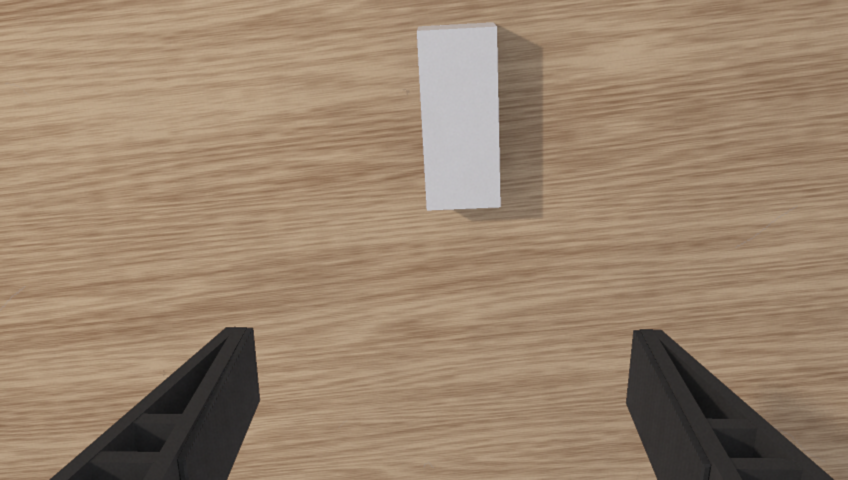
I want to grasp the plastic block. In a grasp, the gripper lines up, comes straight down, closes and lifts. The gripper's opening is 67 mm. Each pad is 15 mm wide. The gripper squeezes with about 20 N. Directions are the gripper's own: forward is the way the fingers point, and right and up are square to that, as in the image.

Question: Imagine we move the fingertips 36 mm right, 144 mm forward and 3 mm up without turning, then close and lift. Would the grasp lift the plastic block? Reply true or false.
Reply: false

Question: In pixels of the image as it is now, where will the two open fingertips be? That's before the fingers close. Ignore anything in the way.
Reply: (448, 156) and (636, 156)

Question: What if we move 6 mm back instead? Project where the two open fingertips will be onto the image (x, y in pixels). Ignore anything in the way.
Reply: (249, 382) and (637, 385)

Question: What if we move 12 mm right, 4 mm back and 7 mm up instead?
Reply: (319, 339) and (710, 341)

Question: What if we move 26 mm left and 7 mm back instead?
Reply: (97, 383) and (484, 386)

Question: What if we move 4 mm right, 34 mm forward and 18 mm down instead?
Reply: (314, 358) and (605, 360)

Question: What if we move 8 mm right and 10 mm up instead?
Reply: (297, 315) and (679, 317)

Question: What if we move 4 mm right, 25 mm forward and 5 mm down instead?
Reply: (304, 327) and (617, 329)

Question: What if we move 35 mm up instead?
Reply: (239, 178) and (648, 178)

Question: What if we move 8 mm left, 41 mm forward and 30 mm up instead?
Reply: (254, 150) and (561, 150)
